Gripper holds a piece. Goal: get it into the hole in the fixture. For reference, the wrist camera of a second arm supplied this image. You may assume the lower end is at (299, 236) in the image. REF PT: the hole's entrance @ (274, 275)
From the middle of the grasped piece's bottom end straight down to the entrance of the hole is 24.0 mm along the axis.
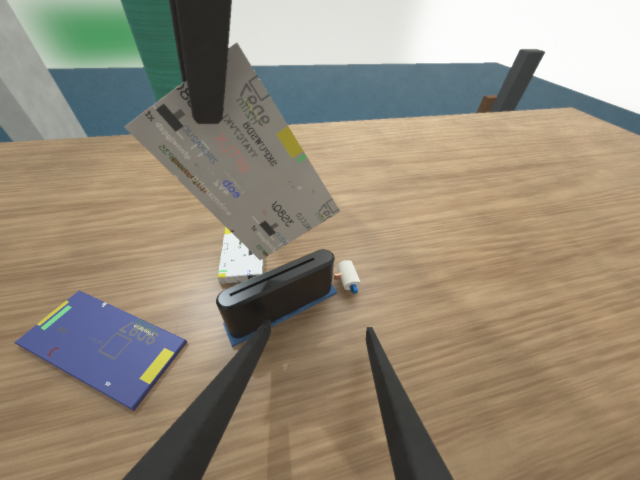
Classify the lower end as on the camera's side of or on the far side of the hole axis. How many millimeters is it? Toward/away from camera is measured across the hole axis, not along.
8 mm to the far side

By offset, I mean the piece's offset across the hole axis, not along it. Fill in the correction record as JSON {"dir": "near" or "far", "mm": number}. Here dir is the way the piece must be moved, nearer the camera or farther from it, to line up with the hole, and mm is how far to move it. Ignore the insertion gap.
{"dir": "near", "mm": 8}
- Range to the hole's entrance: 16.4 cm
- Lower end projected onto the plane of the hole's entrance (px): (299, 263)
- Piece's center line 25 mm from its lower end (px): (273, 204)

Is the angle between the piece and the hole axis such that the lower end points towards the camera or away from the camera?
Towards

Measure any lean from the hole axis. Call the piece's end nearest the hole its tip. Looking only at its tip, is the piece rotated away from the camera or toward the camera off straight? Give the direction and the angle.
Toward the camera, 8°

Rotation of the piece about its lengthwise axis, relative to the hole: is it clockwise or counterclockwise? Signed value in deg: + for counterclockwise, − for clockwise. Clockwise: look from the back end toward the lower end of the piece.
-16
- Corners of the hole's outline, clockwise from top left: (229, 293), (313, 257), (314, 259), (230, 296)

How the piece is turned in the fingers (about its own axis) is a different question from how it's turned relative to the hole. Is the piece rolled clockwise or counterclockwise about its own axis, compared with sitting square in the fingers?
Clockwise
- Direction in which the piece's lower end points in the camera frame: [0.48, 0.65, 0.59]

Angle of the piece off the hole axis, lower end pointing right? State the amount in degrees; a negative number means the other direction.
30
